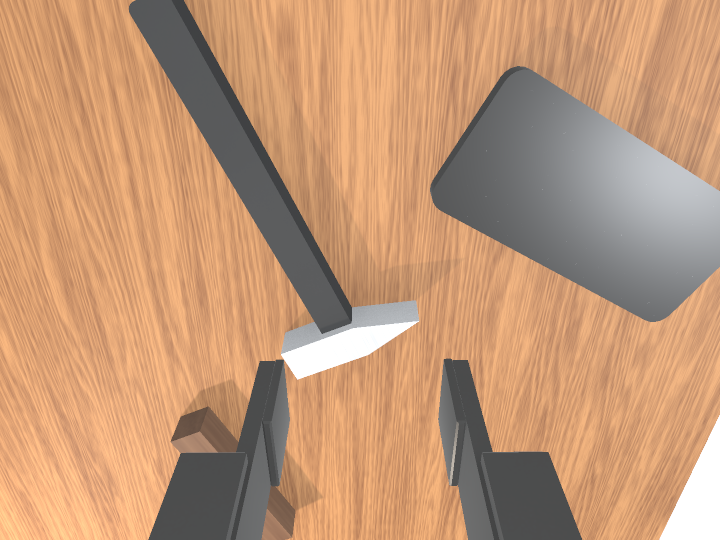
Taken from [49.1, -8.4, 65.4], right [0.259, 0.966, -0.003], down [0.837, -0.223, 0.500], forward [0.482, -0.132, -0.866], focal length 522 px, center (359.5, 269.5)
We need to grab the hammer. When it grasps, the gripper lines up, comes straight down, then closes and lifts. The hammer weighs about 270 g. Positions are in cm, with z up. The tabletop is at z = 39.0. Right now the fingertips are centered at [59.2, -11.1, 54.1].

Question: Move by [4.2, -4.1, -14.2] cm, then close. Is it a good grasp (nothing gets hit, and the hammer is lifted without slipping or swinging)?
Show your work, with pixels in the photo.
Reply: Open fingertips: [273, 283] and [350, 282]
Their height above the table: 0.9 cm
Way in: clear.
The fingers overlap it by 0.7 cm from their tips.
Width at the pads: 3.0 cm
Once gripped, the pads press on it head-on.
Weight: about 270 g
Center of mass: [331, 320], 2.7 cm horizontally from the middle of where it's gripped
The pads can hold that.
Answer: Yes

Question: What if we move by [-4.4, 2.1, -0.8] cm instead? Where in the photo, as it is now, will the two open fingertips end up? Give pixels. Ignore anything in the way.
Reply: [311, 228] and [484, 227]

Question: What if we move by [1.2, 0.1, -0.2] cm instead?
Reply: [304, 414] and [450, 414]

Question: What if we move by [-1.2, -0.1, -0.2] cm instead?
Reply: [270, 355] and [428, 354]

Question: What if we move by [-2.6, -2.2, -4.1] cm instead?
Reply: [216, 261] and [347, 260]

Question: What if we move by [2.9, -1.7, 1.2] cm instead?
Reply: [260, 500] and [407, 500]

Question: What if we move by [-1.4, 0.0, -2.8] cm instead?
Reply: [284, 297] and [421, 297]

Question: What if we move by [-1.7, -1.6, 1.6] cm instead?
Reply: [197, 397] and [374, 396]

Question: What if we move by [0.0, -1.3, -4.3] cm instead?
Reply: [267, 313] and [389, 312]
